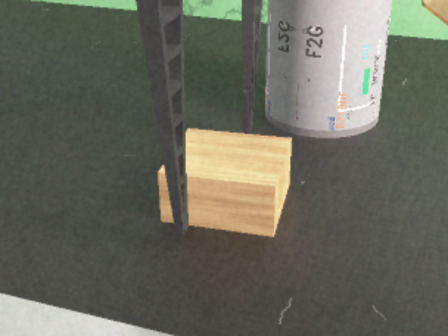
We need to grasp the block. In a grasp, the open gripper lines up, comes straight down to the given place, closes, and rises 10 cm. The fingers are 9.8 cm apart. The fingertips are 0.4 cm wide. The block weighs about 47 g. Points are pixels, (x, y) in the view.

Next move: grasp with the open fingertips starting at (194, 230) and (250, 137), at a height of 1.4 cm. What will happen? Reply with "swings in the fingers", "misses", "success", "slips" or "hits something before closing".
success
